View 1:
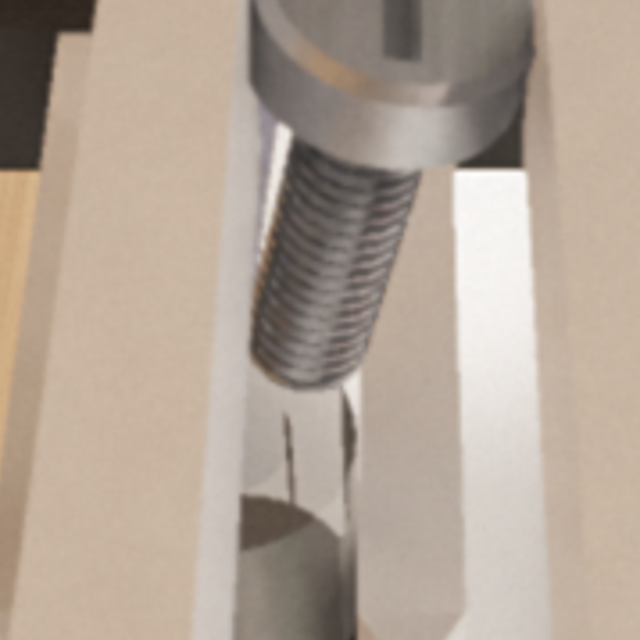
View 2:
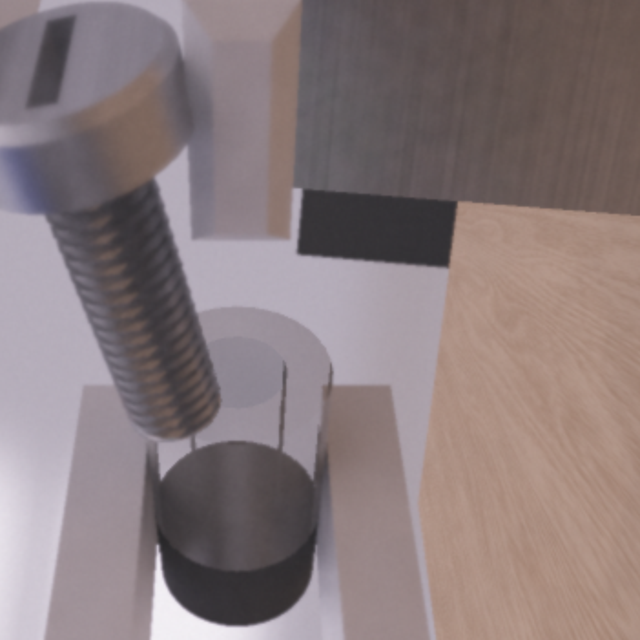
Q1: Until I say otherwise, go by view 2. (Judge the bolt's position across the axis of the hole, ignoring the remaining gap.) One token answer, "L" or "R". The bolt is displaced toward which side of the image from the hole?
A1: L
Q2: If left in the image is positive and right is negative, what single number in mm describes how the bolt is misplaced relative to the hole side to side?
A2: +5.2 mm
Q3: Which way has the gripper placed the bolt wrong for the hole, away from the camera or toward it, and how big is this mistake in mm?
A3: Toward the camera, 5.7 mm.
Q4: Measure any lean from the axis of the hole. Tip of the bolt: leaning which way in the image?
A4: Right
